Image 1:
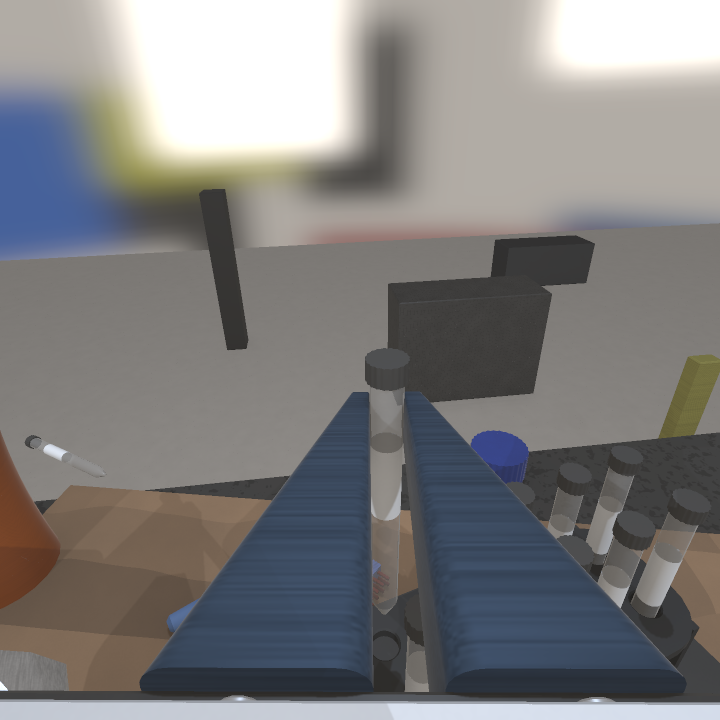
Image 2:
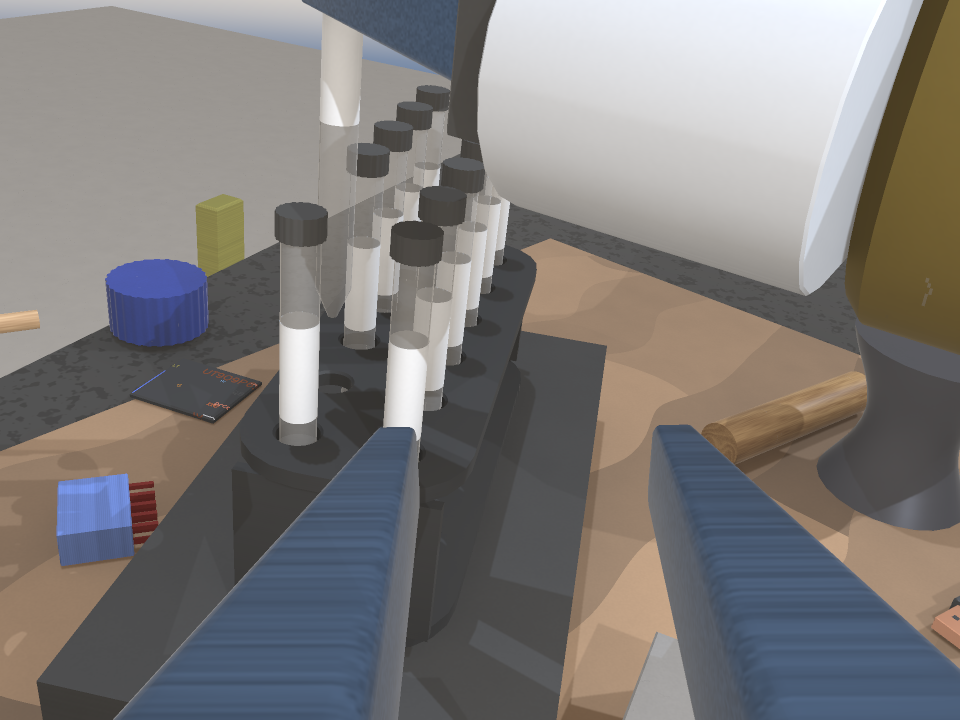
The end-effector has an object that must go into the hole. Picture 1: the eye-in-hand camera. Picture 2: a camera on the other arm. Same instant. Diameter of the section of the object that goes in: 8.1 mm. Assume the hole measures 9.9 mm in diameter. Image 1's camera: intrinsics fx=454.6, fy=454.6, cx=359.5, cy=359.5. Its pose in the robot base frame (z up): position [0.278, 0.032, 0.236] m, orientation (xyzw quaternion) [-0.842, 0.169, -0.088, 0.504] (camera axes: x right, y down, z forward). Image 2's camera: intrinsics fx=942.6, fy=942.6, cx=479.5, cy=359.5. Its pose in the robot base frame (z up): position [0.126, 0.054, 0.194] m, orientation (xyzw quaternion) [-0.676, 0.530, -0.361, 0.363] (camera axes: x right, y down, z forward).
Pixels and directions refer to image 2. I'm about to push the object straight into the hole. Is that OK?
Yes. It's lined up and straight, so push it straight in.
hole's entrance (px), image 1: [384, 644]
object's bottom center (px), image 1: [384, 611]
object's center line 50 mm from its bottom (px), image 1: [385, 496]
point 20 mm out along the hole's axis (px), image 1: [384, 607]
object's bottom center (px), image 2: [332, 315]
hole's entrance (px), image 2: [331, 381]
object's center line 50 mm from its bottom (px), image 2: [340, 99]
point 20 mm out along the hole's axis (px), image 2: [333, 306]
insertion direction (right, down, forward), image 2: [-0.10, 0.87, 0.48]
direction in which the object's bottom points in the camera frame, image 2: [-0.11, 0.87, 0.47]
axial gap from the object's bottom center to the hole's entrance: 17.7 mm
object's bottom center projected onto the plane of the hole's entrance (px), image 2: [330, 381]
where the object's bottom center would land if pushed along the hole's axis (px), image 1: [384, 643]
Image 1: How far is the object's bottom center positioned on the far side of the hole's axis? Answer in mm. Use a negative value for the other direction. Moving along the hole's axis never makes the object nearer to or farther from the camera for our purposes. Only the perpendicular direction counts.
0.2
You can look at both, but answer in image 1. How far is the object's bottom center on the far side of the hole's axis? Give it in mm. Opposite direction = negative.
0.2
